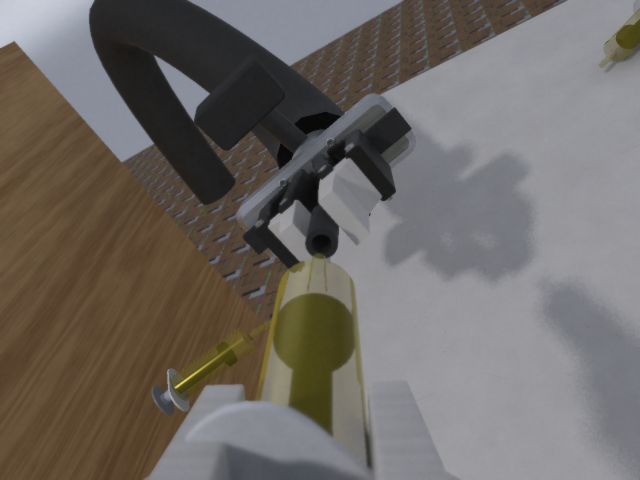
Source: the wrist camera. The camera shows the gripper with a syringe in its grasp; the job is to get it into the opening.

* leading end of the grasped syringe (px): (318, 259)
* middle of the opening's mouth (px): (321, 243)
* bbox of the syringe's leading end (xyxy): [311, 253, 325, 265]
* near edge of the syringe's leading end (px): (319, 253)
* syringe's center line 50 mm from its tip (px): (313, 349)
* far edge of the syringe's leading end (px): (317, 265)
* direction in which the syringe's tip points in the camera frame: [0.03, -0.38, 0.92]
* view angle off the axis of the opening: 22.7°
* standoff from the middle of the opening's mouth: 23.3 mm
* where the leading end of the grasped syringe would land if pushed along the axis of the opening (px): (322, 233)
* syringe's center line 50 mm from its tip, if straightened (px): (306, 347)

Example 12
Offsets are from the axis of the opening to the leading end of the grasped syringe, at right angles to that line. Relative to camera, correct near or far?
Far

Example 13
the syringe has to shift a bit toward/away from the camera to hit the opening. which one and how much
away, 4.1 mm
